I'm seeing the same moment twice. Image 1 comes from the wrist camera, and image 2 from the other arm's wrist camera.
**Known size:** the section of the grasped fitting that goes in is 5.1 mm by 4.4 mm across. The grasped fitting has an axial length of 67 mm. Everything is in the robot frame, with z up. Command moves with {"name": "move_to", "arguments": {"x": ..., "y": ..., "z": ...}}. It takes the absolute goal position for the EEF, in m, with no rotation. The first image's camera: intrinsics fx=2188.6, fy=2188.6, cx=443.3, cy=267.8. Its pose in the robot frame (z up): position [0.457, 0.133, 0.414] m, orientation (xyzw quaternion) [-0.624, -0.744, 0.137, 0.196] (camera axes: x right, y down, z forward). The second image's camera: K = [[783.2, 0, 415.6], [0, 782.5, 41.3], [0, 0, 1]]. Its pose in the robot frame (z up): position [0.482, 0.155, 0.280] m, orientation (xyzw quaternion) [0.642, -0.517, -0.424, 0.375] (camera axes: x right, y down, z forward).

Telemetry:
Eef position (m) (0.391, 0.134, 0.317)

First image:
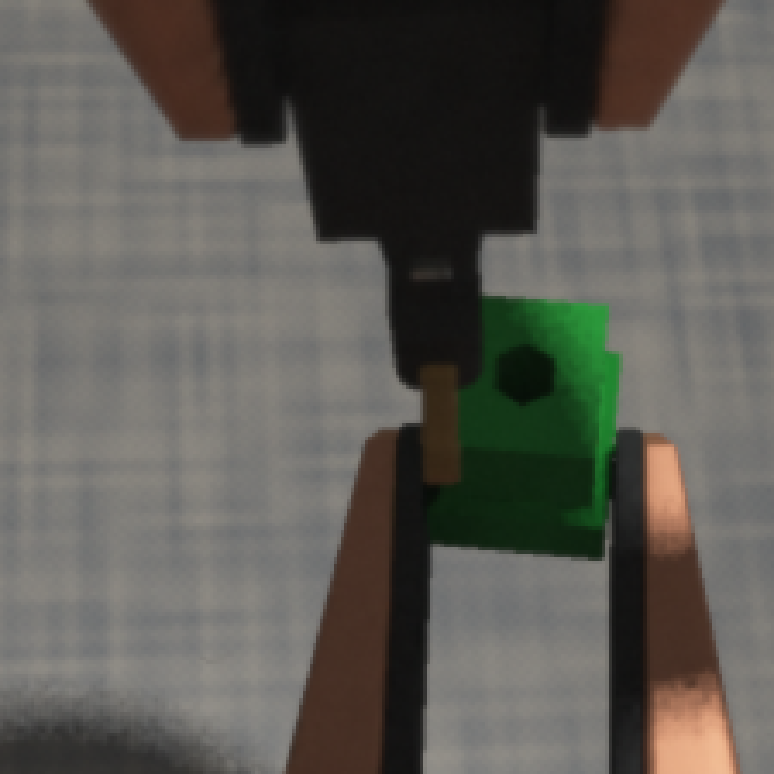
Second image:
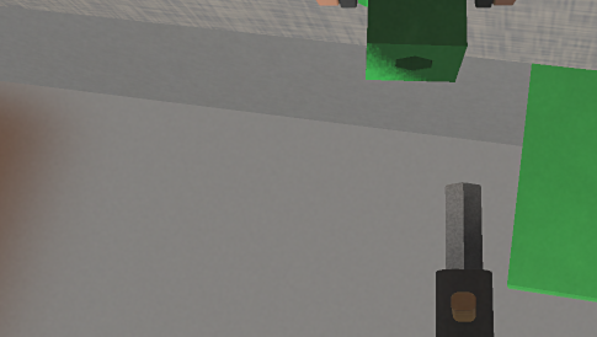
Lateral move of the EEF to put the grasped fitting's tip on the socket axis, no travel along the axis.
{"name": "move_to", "arguments": {"x": 0.384, "y": 0.139, "z": 0.318}}
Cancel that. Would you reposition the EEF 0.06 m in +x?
{"name": "move_to", "arguments": {"x": 0.451, "y": 0.134, "z": 0.317}}
